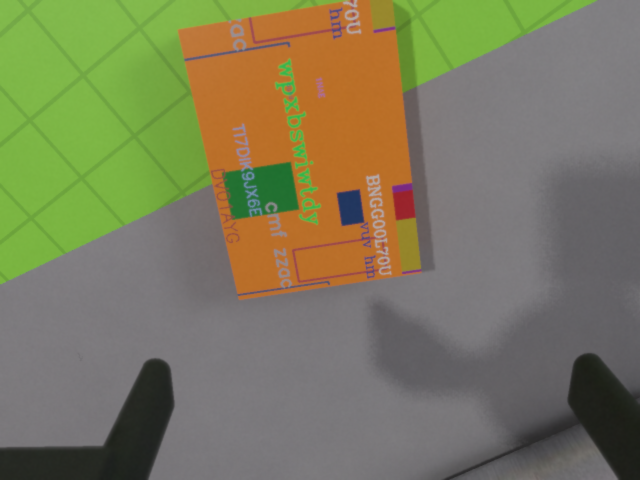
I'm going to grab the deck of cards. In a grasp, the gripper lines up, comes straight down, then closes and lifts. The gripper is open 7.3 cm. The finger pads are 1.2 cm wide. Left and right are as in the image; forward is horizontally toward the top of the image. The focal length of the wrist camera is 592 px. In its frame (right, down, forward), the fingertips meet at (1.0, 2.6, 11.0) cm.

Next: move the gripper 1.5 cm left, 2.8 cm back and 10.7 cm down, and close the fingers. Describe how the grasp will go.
A finger hits the deck of cards on the way in.

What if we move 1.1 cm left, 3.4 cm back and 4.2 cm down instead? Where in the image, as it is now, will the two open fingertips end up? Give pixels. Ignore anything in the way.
(179, 403) and (448, 400)

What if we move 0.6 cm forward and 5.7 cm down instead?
(218, 244) and (487, 241)

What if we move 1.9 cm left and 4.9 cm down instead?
(141, 277) and (419, 273)

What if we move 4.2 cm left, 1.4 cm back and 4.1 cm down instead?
(49, 339) and (333, 335)

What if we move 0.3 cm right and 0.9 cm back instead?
(191, 423) and (575, 418)
